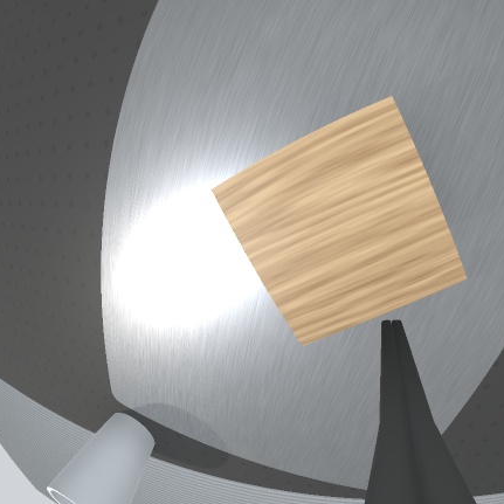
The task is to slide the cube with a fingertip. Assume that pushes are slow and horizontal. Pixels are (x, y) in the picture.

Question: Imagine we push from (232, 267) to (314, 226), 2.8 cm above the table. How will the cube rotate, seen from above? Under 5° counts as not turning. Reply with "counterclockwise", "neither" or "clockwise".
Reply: neither
